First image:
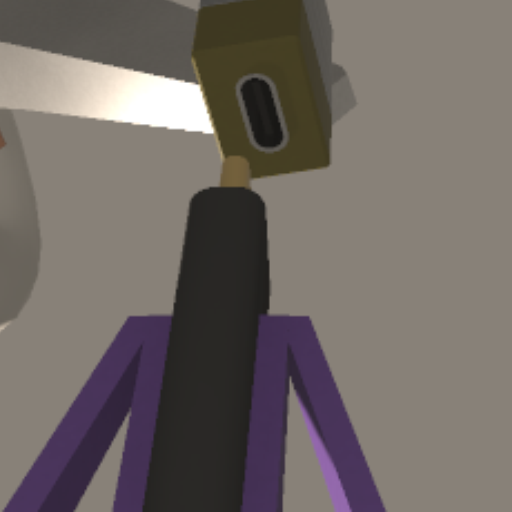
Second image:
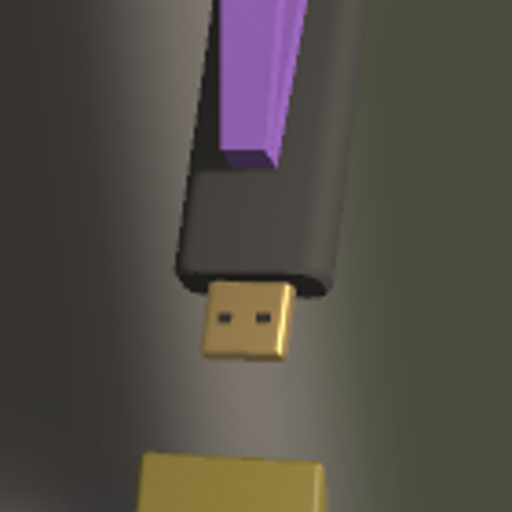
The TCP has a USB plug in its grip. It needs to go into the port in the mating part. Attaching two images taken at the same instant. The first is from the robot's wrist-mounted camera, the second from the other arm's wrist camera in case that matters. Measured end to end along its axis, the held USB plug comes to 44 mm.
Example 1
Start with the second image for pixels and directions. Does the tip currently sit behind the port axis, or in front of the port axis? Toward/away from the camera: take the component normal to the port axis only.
in front

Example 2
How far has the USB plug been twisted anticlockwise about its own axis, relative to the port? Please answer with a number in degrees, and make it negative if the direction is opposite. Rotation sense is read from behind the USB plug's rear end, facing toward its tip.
-10

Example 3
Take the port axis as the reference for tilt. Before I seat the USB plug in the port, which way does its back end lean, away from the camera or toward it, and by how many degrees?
Toward the camera, by 2 degrees.
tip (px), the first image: (237, 187)
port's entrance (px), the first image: (262, 113)
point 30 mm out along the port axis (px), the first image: (243, 347)
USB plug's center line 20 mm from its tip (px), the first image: (217, 365)
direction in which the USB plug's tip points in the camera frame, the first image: [0.00, -0.54, 0.84]
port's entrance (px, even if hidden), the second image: (235, 473)
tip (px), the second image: (242, 357)
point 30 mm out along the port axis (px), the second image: (260, 170)
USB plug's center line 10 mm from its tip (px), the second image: (256, 254)
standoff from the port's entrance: 11 mm
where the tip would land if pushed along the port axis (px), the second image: (233, 467)
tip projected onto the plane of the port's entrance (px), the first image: (244, 115)
